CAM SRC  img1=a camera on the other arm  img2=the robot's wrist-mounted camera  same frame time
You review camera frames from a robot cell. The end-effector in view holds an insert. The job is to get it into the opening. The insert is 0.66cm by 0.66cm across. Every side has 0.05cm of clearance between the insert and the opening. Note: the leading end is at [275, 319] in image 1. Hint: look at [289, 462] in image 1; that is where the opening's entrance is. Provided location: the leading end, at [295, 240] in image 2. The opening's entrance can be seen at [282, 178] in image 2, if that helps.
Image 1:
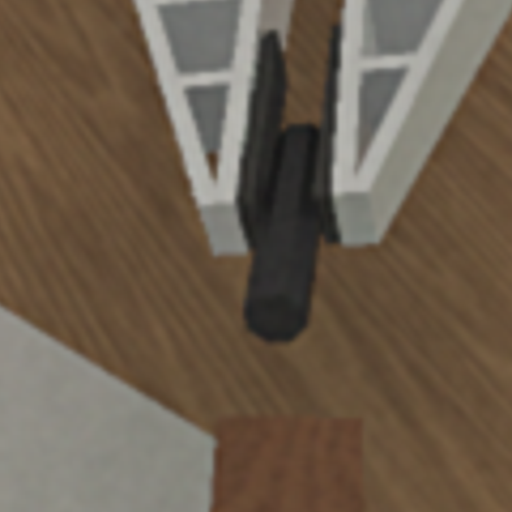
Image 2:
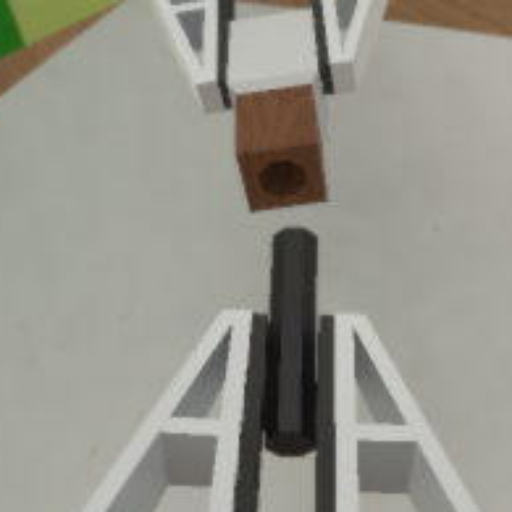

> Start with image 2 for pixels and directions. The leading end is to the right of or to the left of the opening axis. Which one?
Right
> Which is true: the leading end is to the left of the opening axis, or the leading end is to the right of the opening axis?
Right
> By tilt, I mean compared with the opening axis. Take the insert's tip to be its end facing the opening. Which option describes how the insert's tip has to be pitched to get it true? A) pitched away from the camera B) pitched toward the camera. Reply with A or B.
A
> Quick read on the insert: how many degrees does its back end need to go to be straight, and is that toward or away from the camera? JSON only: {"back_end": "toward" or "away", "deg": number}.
{"back_end": "toward", "deg": 5}
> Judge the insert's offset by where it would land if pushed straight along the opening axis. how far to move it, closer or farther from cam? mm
farther, 3 mm
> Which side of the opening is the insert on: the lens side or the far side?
the lens side
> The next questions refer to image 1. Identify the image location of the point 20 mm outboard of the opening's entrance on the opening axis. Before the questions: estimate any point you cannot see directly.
[293, 323]
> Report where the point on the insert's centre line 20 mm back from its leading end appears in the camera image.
[292, 213]
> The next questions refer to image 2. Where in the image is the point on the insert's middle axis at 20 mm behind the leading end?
[292, 349]
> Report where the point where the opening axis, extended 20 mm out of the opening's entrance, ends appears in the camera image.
[285, 263]
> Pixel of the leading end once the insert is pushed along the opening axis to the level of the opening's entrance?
[291, 166]
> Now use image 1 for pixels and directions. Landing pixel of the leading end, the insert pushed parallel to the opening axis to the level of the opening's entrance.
[270, 445]
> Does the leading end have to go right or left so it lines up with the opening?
Right
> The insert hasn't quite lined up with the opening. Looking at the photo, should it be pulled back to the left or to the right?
It should be pulled back to the right.
